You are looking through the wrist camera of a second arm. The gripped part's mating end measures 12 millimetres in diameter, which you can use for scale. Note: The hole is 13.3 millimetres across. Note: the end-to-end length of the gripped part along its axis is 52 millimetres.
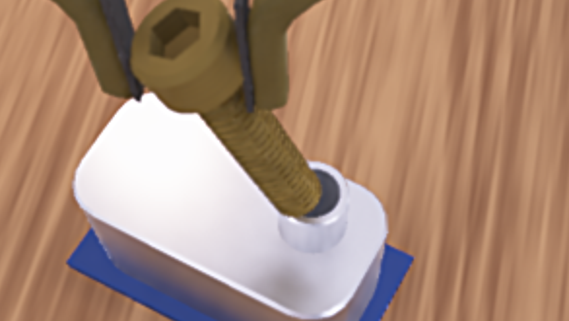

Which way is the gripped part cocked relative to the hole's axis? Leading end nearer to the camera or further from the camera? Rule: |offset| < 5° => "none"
none
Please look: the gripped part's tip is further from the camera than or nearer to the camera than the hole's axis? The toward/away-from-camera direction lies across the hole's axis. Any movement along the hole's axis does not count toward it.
Nearer
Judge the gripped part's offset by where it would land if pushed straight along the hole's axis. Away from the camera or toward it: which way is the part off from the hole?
toward
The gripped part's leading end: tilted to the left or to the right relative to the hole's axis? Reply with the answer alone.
Right
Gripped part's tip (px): (298, 195)
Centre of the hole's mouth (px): (312, 192)
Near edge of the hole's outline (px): (312, 218)
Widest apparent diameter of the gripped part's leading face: 52 px
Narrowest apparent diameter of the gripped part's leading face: 41 px
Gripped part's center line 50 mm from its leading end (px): (180, 41)
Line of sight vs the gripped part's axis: 38.5°
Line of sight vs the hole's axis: 31.5°
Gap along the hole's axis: 5.9 mm
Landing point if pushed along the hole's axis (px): (298, 209)
